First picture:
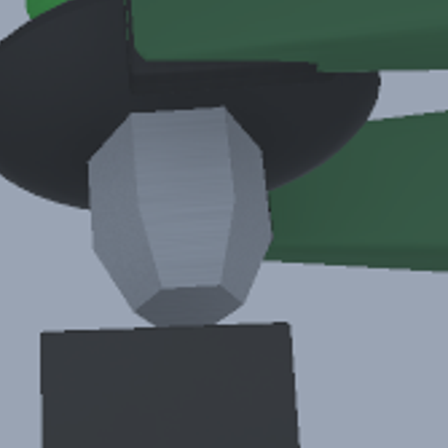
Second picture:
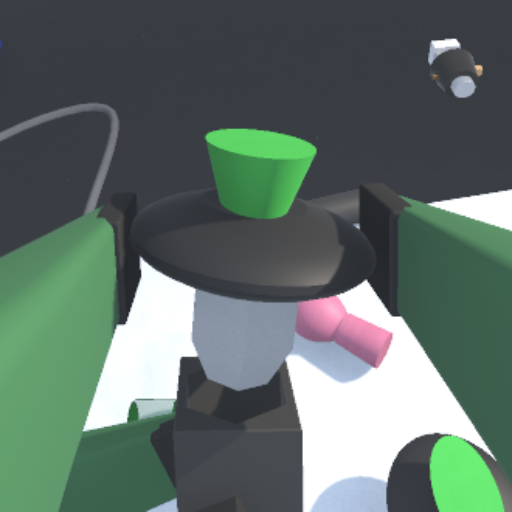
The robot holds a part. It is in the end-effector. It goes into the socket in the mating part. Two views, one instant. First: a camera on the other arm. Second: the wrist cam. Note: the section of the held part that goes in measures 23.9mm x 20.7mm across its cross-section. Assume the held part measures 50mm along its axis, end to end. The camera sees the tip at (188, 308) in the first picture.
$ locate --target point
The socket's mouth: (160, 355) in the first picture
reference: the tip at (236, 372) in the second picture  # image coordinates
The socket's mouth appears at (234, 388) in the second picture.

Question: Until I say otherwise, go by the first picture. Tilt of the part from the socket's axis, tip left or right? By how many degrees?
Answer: right, 2 degrees

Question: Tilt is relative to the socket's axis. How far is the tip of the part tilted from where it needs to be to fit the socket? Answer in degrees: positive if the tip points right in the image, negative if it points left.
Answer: +2°

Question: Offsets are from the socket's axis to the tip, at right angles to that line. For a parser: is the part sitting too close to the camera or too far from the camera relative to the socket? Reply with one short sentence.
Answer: It is too far from the camera.

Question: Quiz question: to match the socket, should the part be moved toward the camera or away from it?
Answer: Toward it

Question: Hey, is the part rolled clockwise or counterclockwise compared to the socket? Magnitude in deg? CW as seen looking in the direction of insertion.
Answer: 0 degrees

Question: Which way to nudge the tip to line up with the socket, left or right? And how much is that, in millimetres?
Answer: left, 3.9 mm

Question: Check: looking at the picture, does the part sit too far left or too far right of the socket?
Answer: Too far right

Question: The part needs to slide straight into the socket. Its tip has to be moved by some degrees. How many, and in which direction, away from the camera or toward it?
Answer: 7 degrees, away from the camera.
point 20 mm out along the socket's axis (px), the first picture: (153, 210)
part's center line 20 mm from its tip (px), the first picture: (176, 176)
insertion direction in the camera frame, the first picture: [0.03, 0.98, -0.22]
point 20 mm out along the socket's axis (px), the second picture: (231, 304)
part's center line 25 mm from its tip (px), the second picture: (247, 261)
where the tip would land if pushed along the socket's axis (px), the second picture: (237, 399)
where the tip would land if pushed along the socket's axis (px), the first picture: (191, 355)
